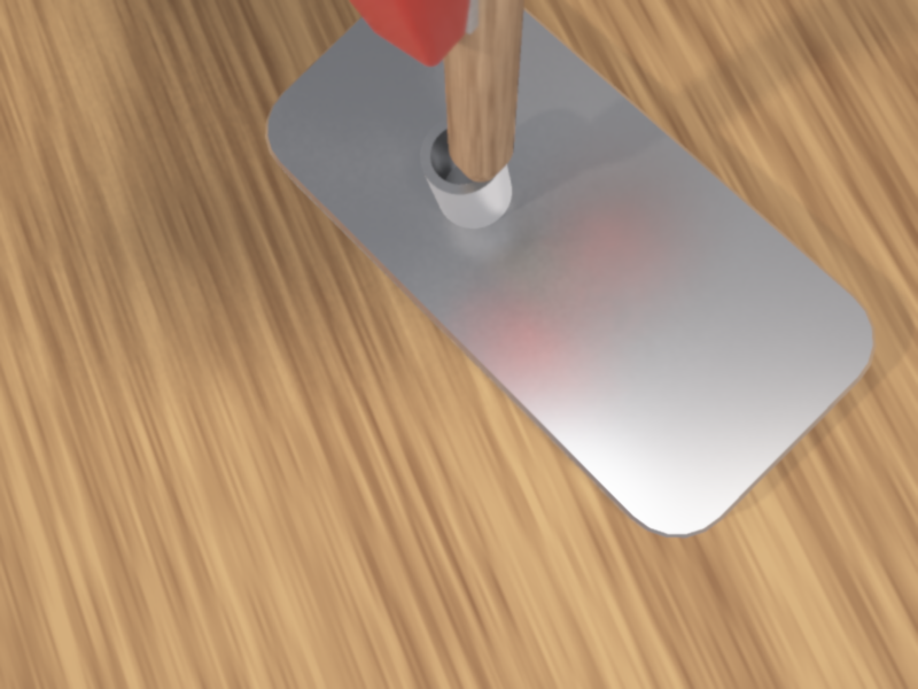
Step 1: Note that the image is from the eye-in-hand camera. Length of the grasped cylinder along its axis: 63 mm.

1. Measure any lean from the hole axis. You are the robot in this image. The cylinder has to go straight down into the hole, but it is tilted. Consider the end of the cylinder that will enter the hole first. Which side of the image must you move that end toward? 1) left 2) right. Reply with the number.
2
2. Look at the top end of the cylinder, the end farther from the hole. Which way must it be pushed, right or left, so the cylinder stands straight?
Left
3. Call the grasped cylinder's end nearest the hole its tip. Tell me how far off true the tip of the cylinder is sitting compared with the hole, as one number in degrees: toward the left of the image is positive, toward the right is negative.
8°
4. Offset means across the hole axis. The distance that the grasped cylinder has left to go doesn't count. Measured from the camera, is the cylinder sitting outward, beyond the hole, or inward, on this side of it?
Inward
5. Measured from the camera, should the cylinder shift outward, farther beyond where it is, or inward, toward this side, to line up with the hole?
Outward
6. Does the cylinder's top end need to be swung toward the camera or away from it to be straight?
The top end needs to be swung toward the camera.
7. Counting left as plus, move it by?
2 mm
